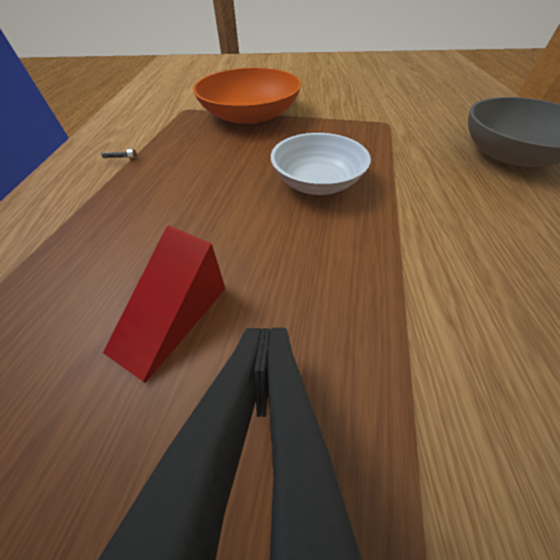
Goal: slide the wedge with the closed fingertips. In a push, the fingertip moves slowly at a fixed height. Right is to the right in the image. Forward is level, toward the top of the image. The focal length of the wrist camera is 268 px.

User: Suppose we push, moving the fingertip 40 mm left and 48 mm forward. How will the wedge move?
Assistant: It slides, and turns counterclockwise by about 25° (seen from above).

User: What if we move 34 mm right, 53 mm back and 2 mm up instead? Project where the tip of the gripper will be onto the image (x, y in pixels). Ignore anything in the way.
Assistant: (348, 468)

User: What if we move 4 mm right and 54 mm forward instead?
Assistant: (275, 267)

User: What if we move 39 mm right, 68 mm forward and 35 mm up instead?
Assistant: (334, 208)
